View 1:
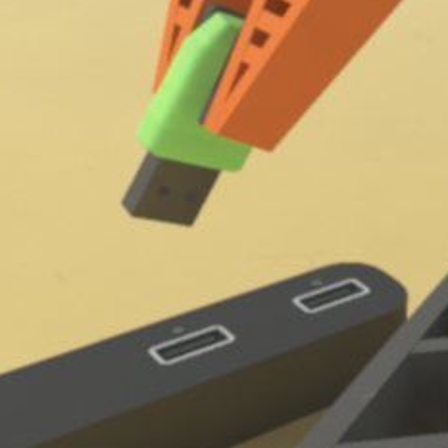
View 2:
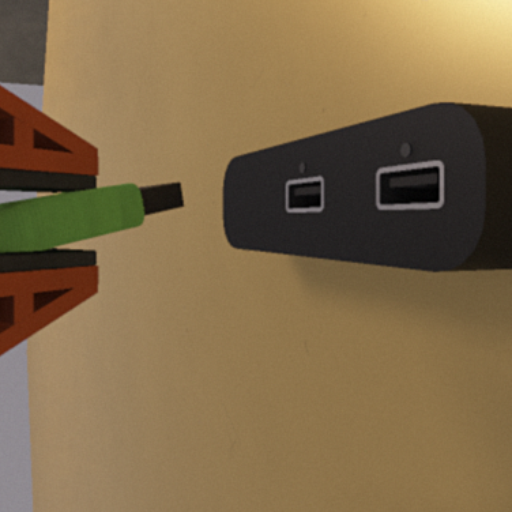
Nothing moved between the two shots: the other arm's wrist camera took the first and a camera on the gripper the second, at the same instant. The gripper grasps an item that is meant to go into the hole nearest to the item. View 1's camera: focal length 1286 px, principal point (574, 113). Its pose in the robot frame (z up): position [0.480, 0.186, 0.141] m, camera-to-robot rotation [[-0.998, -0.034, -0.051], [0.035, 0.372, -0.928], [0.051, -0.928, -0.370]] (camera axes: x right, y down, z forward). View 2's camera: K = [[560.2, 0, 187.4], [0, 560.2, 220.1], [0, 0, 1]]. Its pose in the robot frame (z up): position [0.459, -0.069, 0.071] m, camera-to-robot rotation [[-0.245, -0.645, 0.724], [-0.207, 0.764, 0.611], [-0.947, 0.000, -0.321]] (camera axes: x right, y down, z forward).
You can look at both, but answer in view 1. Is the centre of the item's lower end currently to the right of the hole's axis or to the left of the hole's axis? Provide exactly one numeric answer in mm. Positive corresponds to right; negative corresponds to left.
-4.3

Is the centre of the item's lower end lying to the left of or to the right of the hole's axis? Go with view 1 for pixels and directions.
left

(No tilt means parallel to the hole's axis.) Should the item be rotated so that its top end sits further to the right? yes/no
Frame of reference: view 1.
no

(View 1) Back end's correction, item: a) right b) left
b

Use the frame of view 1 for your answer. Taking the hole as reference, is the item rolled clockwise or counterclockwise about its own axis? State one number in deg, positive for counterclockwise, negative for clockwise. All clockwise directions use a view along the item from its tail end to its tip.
0

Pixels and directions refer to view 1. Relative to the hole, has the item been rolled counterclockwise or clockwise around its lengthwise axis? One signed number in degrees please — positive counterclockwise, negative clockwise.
0

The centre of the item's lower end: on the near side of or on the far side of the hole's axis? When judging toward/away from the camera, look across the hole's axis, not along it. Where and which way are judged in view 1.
near side

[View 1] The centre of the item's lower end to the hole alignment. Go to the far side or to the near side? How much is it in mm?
far side, 2.4 mm
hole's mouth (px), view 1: (192, 344)
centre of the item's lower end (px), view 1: (156, 215)
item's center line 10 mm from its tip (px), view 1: (183, 165)
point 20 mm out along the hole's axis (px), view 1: (185, 244)
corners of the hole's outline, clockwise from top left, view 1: (152, 350), (217, 327), (230, 339), (165, 362)
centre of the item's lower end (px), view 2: (160, 196)
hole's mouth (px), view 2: (303, 195)
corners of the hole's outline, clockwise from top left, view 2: (287, 184), (321, 180), (321, 207), (287, 208)
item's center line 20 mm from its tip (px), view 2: (69, 215)
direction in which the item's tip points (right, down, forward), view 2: [0.69, -0.18, 0.70]
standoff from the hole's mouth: 27.1 mm
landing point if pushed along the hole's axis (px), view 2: (291, 198)
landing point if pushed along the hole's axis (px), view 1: (167, 354)

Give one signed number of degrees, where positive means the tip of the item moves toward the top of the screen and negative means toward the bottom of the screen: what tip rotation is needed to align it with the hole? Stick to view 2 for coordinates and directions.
-9

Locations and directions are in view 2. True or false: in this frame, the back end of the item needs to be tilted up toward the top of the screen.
True
